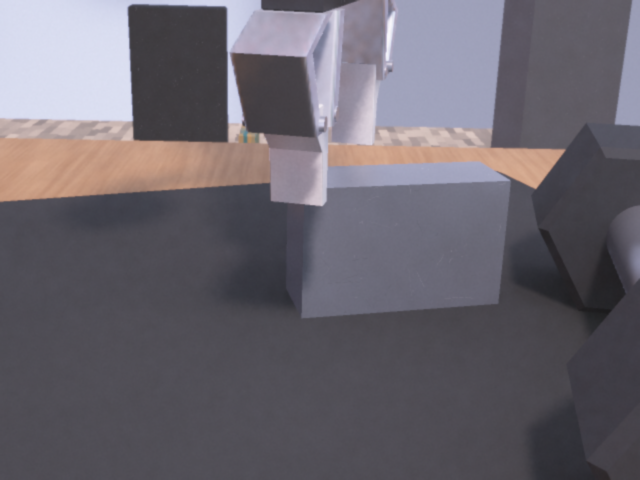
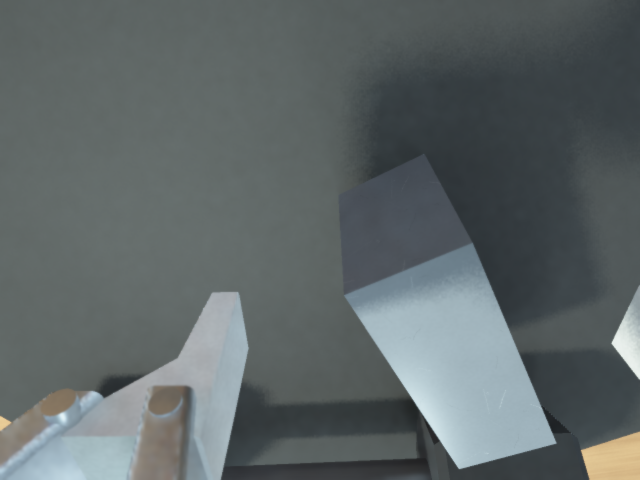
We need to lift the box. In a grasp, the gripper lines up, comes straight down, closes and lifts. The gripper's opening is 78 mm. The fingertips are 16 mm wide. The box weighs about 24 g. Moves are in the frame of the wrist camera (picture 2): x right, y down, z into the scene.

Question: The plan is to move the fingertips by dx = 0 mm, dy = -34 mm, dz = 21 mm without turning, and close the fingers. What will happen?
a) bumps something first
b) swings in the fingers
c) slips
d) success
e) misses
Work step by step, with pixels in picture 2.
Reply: Open fingertips: [257, 176] and [564, 168]
Their height above the table: 14 mm
Way in: clear.
The fingers overlap it by 33 mm from their tips.
They meet a corner or a slope.
That's too steep for friction to hold.
Answer: c
